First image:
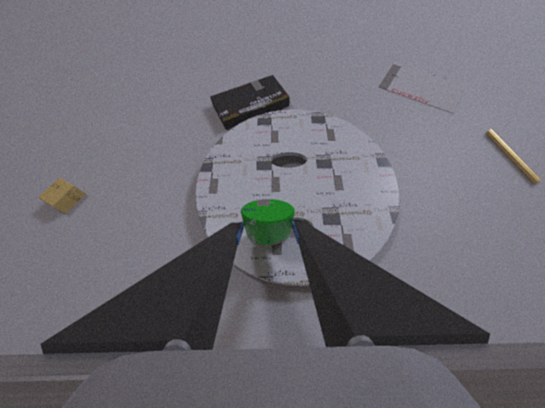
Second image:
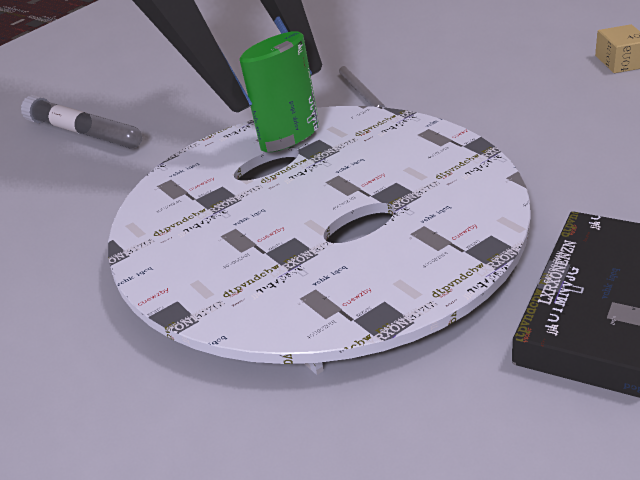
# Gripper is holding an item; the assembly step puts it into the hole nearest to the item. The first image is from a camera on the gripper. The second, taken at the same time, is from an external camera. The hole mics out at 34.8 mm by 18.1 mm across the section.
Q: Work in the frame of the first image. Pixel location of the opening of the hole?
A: (292, 227)
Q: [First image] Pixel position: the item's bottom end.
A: (268, 235)
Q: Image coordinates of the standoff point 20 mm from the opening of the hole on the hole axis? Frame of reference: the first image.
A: (293, 217)
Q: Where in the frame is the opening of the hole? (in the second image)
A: (266, 163)
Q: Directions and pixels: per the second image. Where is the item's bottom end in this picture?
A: (290, 137)
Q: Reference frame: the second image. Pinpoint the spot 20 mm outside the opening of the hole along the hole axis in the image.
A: (260, 125)
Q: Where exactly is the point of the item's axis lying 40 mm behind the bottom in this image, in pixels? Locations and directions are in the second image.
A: (274, 61)
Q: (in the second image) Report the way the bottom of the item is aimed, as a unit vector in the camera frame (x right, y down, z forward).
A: [0.16, 0.78, 0.60]
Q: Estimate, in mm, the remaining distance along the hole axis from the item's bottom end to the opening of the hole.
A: 2.6 mm
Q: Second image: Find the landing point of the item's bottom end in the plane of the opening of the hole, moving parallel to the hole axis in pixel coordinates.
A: (291, 142)
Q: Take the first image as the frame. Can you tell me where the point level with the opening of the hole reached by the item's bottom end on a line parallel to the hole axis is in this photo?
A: (268, 236)
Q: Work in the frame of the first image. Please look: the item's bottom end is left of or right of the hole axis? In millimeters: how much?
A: Left, 19.3 mm
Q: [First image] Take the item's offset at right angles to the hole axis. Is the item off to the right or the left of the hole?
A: It's off to the left.
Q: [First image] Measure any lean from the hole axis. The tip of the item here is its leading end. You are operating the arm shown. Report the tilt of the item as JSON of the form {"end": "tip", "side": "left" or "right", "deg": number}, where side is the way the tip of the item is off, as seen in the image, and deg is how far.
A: {"end": "tip", "side": "left", "deg": 3}
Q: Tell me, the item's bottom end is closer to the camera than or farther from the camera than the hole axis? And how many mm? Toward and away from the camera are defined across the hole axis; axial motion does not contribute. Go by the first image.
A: Closer, 7.4 mm
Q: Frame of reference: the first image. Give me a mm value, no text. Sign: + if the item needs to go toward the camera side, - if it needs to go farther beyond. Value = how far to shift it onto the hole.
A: -7.4
